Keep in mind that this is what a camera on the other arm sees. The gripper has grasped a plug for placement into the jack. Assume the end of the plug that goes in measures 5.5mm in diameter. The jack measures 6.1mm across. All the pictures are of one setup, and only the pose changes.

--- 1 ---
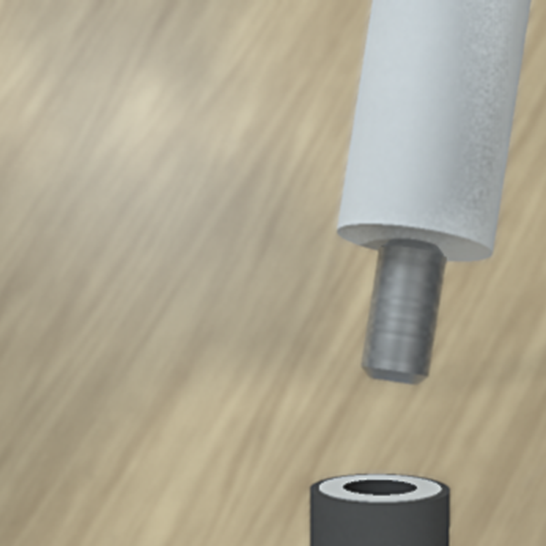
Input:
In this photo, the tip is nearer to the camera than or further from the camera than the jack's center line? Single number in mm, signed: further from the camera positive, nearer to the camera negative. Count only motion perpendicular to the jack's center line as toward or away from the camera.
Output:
-1.4

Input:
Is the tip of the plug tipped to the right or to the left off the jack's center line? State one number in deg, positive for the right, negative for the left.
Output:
-8
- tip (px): (392,382)
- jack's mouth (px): (380,487)
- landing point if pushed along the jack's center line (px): (391,491)
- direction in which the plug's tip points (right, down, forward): [-0.15, 0.99, -0.02]
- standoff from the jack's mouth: 8.7 mm

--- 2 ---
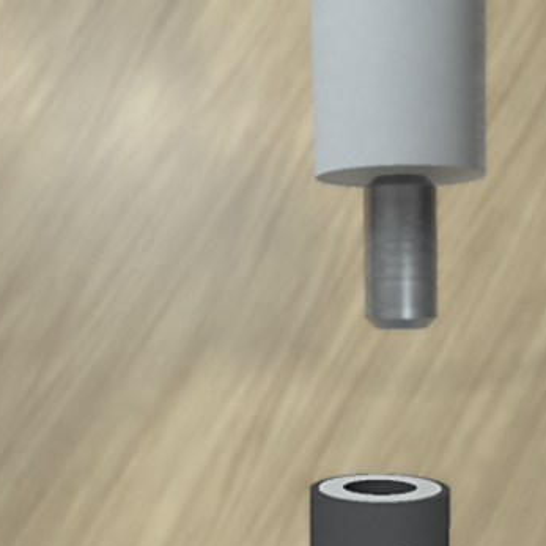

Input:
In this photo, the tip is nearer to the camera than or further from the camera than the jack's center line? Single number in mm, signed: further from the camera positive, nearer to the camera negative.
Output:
-4.1

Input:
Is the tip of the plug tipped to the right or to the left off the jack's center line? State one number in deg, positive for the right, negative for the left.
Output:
1
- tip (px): (401,328)
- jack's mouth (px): (380,487)
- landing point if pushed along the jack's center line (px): (399,499)
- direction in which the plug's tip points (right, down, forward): [0.01, 0.99, 0.11]
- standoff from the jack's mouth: 13.0 mm

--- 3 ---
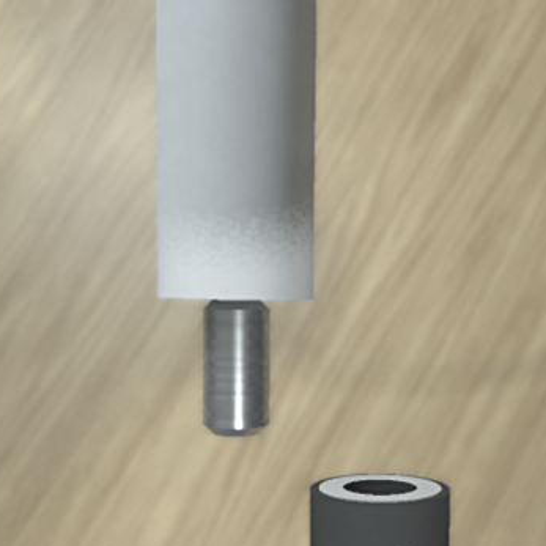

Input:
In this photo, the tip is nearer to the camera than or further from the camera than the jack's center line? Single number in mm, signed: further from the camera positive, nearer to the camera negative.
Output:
2.3

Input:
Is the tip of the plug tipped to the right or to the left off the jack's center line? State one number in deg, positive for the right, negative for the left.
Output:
-1
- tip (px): (236,433)
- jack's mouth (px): (380,487)
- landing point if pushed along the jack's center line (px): (236,482)
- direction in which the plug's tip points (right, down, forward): [-0.02, 0.99, 0.10]
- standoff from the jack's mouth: 4.1 mm

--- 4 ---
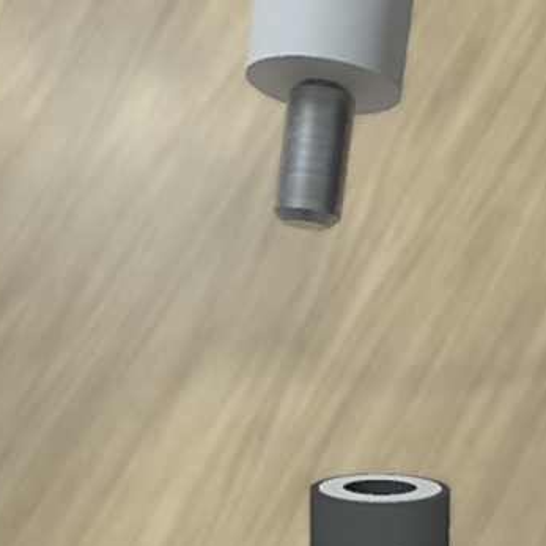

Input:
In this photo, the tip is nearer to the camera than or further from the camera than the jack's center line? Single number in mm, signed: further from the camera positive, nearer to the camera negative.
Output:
0.5

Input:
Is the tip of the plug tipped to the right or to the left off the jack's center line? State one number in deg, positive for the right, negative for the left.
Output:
-7
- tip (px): (305,225)
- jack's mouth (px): (380,487)
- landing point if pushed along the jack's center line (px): (305,486)
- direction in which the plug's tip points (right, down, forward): [-0.13, 0.99, 0.01]
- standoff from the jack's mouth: 20.9 mm

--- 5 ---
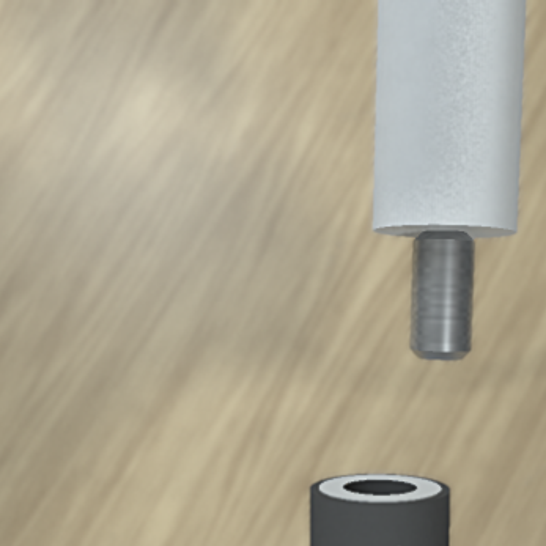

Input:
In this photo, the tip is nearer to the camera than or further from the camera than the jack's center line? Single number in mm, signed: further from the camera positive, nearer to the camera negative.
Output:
6.3

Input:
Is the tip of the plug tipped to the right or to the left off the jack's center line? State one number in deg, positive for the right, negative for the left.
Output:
-1
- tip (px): (440,359)
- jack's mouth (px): (380,487)
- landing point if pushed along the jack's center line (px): (438,473)
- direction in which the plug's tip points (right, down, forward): [-0.02, 1.00, 0.09]
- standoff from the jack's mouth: 10.1 mm

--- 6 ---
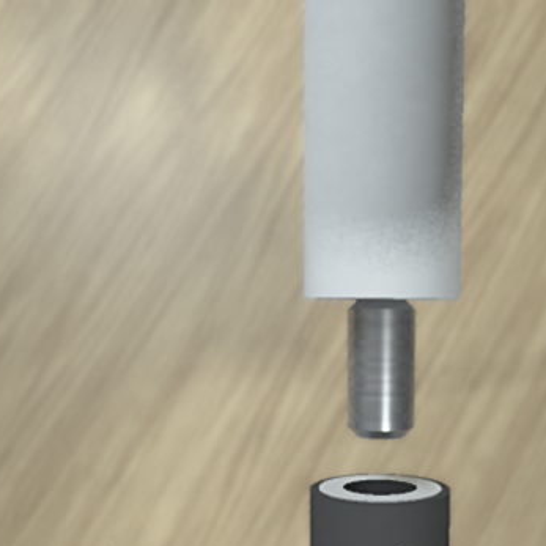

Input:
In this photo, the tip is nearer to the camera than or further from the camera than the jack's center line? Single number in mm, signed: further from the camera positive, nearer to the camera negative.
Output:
0.0

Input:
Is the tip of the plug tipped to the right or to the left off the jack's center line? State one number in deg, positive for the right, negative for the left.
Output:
0
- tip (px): (380,436)
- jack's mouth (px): (380,487)
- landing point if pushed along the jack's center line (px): (380,487)
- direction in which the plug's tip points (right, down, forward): [-0.01, 1.00, 0.08]
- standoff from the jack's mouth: 4.2 mm
